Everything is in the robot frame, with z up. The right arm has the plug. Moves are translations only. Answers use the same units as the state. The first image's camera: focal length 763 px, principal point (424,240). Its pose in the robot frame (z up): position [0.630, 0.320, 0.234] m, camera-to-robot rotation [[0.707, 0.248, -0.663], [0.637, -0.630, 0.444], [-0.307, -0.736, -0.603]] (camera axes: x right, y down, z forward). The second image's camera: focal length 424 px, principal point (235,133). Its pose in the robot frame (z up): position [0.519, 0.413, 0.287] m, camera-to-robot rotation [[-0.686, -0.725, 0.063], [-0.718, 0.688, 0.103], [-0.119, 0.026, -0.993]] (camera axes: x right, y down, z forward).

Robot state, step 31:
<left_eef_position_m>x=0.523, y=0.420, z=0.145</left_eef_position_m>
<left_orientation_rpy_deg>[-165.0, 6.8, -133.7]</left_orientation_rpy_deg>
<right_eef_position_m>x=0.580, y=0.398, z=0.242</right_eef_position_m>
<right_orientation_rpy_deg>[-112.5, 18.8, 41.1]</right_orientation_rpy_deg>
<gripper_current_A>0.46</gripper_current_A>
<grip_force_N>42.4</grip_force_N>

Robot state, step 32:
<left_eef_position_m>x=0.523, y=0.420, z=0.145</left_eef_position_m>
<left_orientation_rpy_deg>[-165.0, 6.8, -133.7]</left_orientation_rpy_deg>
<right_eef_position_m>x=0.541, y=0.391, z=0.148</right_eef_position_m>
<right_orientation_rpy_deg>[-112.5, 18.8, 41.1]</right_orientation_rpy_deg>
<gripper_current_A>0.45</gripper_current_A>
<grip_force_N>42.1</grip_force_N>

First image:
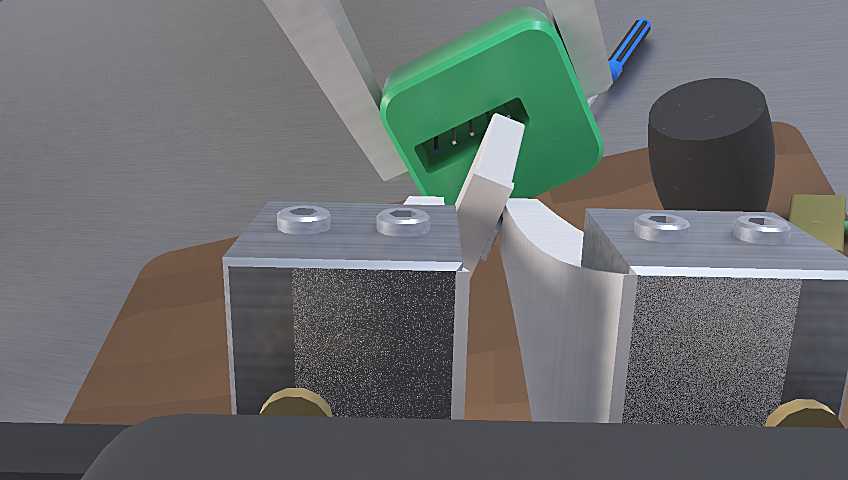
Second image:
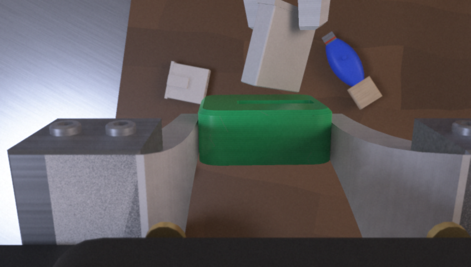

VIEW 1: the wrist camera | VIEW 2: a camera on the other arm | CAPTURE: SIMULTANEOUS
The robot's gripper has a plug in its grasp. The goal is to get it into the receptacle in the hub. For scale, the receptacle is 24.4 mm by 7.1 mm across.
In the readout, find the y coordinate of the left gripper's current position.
0.420 m
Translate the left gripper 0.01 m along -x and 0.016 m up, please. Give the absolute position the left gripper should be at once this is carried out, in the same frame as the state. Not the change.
x=0.513, y=0.420, z=0.161
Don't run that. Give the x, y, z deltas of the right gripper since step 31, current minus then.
x=-0.039, y=-0.007, z=-0.094
